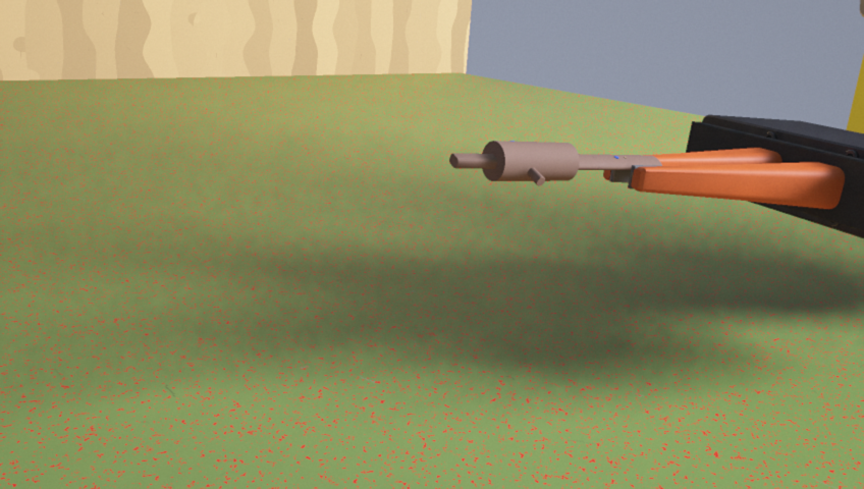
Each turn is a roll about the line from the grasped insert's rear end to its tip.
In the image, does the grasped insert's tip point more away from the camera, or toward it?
Toward

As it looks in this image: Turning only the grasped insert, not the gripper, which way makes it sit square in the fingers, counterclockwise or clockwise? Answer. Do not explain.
Counterclockwise

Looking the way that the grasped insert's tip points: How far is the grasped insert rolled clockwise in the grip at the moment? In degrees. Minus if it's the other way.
-19

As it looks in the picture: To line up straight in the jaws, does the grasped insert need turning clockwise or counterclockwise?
Counterclockwise
